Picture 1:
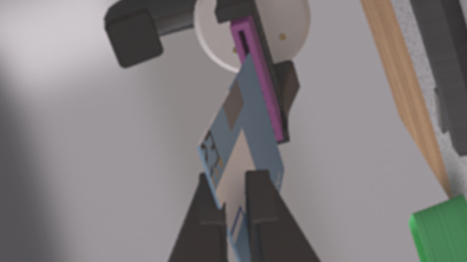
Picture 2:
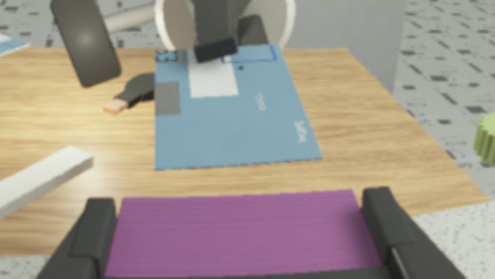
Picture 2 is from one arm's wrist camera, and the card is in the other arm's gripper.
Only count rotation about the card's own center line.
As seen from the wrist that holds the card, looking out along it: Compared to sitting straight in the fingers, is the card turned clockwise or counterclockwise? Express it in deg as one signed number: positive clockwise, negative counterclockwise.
-15
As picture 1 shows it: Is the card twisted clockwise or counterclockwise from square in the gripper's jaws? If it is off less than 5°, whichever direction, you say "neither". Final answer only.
counterclockwise
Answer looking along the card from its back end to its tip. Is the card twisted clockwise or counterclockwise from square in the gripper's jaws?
counterclockwise
